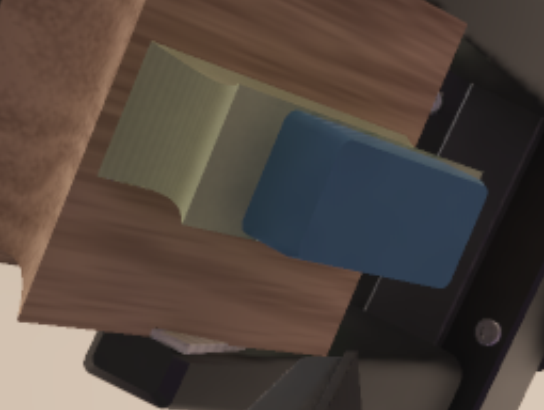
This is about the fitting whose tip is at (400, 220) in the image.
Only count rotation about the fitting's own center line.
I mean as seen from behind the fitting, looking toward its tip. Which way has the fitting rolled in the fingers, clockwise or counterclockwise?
Clockwise
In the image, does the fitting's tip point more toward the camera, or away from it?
Toward
